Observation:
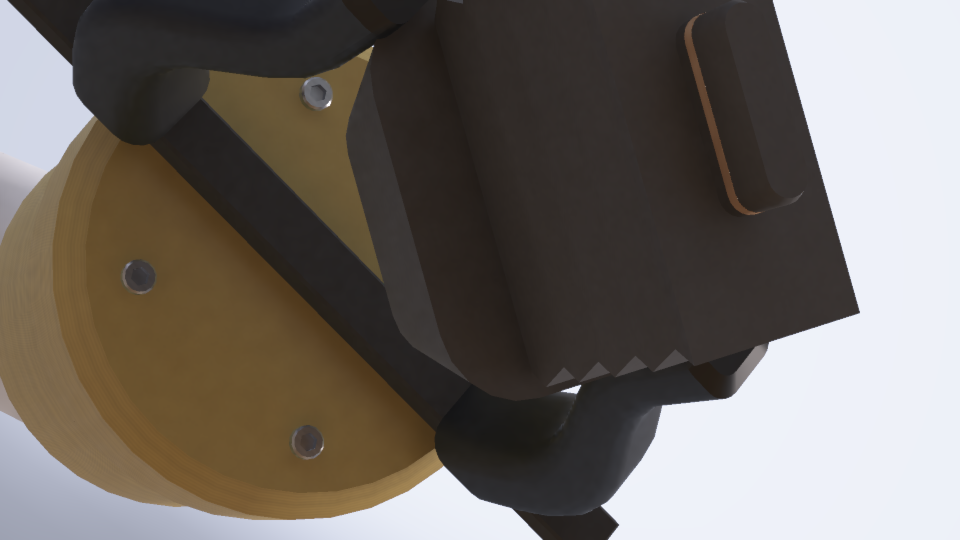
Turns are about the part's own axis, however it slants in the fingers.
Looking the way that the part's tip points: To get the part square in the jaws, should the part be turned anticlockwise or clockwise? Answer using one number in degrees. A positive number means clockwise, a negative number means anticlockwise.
31

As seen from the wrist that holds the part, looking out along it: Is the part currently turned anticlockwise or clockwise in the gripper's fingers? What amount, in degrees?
31 degrees anticlockwise

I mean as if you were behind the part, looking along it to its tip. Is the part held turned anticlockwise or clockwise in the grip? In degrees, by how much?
31 degrees anticlockwise
